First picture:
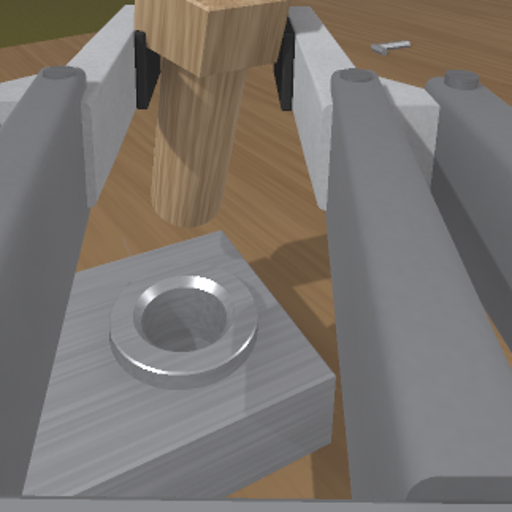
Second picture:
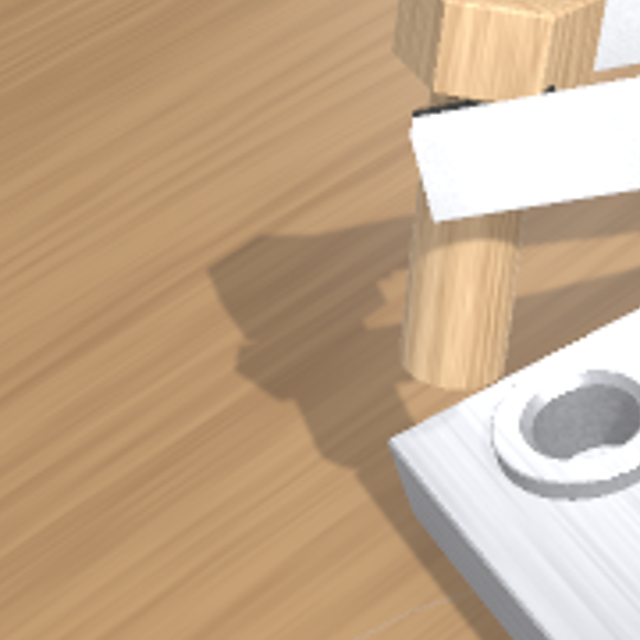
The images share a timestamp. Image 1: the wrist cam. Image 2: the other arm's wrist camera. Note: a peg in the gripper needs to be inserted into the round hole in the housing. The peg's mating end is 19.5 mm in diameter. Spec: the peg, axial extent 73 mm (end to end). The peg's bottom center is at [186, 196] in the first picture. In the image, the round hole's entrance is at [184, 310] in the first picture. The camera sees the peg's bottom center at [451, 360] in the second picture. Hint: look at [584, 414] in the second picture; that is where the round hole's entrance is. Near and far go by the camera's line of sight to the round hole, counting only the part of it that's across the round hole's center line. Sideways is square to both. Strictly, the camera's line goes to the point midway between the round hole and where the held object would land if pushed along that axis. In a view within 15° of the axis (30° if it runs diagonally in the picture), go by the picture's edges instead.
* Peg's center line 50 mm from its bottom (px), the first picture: [206, 54]
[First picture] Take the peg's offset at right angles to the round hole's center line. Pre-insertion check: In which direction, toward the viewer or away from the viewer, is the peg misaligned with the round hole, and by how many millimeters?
Away from the viewer, 21.0 mm
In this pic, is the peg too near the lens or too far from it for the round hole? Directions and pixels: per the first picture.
Too far
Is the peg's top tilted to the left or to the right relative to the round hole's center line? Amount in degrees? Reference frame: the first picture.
Right, 5°
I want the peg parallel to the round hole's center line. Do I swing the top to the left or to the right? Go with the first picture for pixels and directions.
Left
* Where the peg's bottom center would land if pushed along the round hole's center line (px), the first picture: [187, 255]
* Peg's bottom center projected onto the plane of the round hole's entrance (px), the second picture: [476, 437]
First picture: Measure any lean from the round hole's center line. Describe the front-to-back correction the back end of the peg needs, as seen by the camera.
Leaning away from the camera
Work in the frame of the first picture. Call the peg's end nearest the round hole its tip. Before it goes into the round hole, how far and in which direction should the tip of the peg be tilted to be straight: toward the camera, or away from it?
20° toward the camera
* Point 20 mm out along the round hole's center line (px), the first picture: [183, 241]
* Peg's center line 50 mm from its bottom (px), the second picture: [485, 107]
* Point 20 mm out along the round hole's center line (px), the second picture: [562, 331]
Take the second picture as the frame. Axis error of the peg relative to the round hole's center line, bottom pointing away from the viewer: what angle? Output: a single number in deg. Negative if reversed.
-5
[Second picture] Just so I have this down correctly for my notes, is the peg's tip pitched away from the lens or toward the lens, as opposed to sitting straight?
Toward
